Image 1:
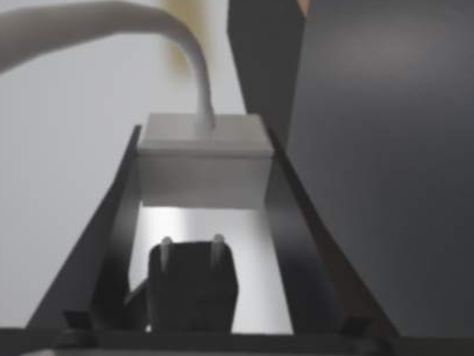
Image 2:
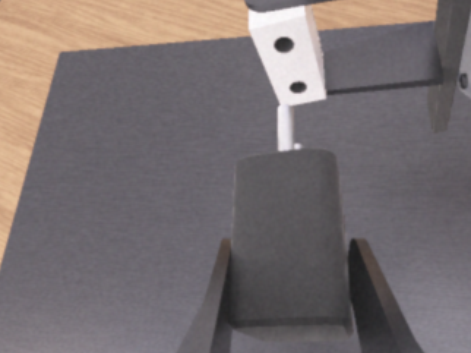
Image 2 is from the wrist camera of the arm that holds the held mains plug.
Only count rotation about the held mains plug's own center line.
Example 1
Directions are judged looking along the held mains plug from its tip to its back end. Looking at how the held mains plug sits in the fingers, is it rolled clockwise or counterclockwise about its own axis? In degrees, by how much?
clockwise, 12.4°
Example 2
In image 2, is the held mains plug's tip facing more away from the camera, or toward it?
away
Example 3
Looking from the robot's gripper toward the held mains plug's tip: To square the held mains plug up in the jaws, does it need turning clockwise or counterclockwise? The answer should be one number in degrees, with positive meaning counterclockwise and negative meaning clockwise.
-12.4
